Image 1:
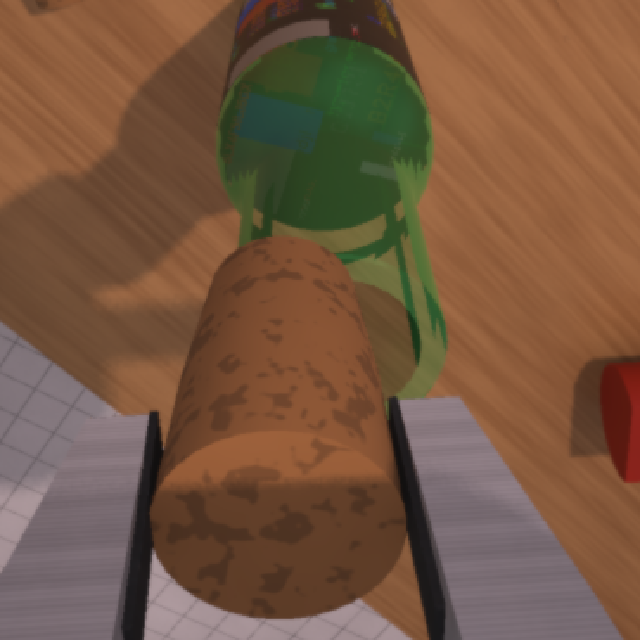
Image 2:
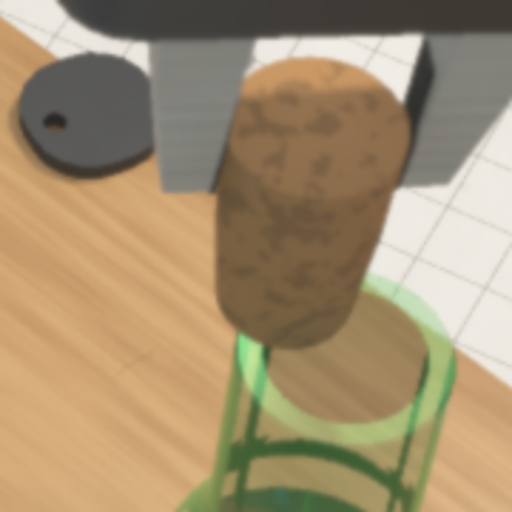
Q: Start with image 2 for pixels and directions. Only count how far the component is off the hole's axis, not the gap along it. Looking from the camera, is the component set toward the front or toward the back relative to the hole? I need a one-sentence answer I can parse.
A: It is set toward the back.

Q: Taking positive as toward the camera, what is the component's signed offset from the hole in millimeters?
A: -6.0 mm

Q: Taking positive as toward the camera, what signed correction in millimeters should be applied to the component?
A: +6.0 mm

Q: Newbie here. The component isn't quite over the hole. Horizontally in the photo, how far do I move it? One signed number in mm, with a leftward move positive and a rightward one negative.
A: -8.4 mm

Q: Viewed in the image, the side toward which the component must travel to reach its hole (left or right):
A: Right
